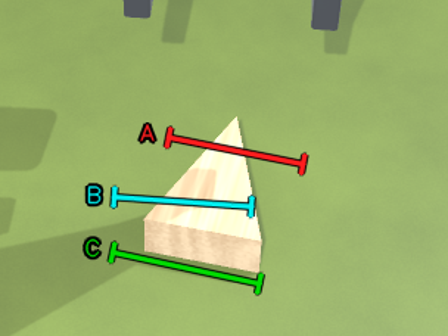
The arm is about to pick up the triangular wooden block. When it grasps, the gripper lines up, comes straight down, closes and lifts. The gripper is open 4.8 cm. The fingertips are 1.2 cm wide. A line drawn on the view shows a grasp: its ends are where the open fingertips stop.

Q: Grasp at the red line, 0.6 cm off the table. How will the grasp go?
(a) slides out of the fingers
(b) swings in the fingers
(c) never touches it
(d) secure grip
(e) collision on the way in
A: d
